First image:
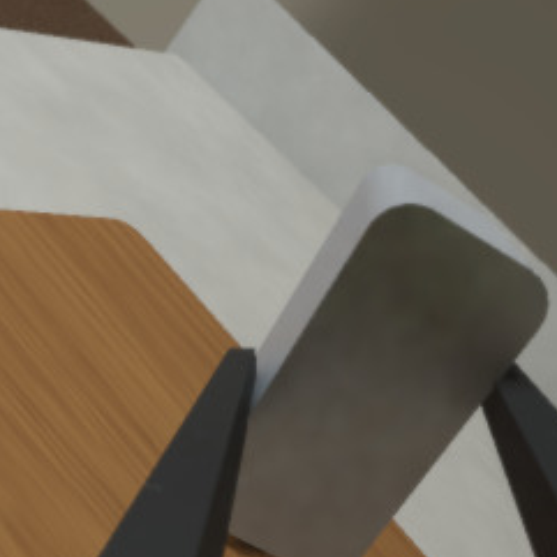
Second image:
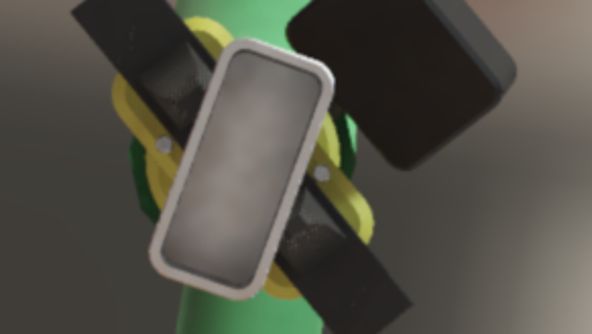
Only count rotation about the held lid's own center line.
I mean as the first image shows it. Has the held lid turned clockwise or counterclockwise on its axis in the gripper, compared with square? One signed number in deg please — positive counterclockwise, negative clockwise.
-31
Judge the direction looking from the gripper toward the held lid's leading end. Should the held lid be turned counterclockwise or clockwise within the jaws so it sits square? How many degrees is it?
Counterclockwise, 31°
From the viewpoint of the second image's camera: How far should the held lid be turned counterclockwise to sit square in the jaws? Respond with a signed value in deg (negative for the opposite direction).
-31
